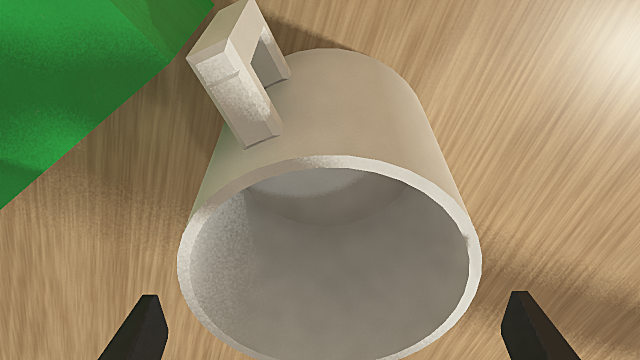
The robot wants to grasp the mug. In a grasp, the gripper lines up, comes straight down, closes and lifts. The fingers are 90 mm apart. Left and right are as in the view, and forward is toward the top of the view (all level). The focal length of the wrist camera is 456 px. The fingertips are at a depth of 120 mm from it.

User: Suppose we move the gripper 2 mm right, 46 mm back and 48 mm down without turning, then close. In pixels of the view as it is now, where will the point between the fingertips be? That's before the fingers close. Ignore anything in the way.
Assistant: (335, 290)

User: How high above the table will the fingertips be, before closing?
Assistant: 43 mm

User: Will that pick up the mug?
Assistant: No
